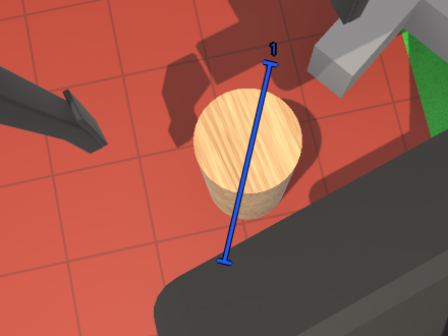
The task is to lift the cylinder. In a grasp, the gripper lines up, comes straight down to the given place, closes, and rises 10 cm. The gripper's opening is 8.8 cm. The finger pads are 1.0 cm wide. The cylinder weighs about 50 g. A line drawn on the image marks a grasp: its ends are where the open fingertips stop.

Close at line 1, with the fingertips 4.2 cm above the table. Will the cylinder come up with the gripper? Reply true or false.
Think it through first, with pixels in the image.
Open fingertips: (224, 261) and (270, 63)
Way in: clear.
The fingers overlap it by 2.6 cm from their tips.
Width at the pads: 3.9 cm
Once gripped, the pads press on it head-on.
Weight: about 50 g
Center of mass: (247, 163), 0.0 cm horizontally from the middle of where it's gripped
The pads can hold that.
Answer: true
